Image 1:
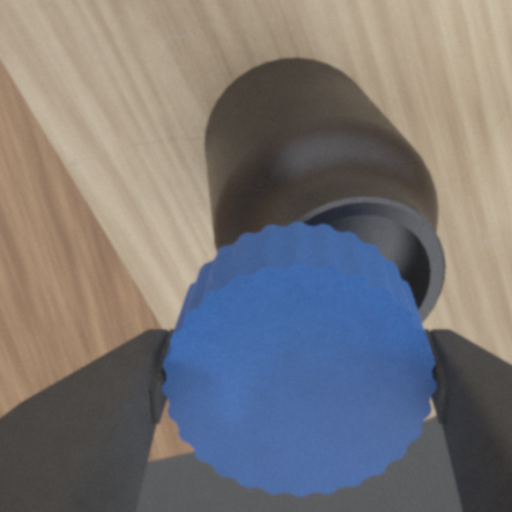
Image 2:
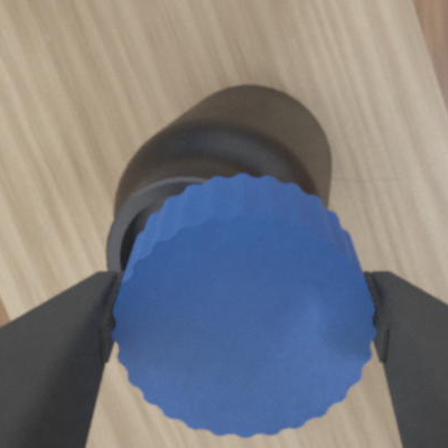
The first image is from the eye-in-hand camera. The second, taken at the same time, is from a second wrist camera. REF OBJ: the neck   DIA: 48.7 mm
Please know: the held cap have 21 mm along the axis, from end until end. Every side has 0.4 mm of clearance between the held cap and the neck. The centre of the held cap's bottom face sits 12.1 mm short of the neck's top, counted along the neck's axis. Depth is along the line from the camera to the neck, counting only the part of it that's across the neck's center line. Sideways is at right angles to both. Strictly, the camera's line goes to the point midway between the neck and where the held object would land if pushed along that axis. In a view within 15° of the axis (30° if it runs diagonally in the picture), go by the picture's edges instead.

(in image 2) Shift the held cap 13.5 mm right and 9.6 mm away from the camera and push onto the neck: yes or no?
No. That move goes the wrong way. Tilt the held cap's back end 11 degrees left, pivoting on its leading end. Move the held cap 13.5 mm left and 9.6 mm away from the camera. Then slide it straight on.
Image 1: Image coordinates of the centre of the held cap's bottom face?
(299, 332)
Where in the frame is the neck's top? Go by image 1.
(354, 285)
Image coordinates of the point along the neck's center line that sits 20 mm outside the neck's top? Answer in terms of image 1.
(376, 335)
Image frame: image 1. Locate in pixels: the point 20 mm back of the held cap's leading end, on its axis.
(299, 385)
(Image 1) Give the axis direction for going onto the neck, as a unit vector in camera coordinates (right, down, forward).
[-0.17, -0.42, 0.89]
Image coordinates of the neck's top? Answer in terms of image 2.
(191, 265)
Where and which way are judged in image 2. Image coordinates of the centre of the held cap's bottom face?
(244, 279)
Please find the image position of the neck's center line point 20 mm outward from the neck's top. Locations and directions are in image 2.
(170, 301)
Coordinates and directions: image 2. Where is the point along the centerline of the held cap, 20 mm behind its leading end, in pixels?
(244, 331)
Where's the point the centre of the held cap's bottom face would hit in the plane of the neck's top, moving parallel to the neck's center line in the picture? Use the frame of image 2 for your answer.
(251, 259)
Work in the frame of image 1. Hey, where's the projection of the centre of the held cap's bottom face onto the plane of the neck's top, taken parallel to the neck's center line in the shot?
(291, 302)
